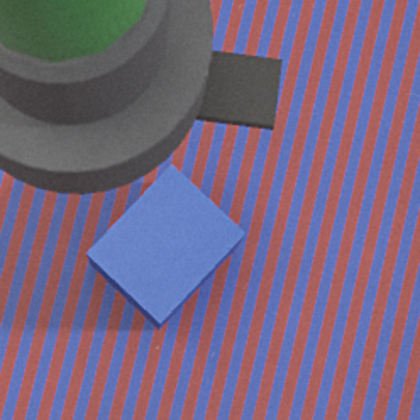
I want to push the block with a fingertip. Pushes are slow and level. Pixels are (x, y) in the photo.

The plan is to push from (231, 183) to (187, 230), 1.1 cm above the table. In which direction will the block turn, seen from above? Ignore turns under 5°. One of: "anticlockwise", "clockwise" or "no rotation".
no rotation
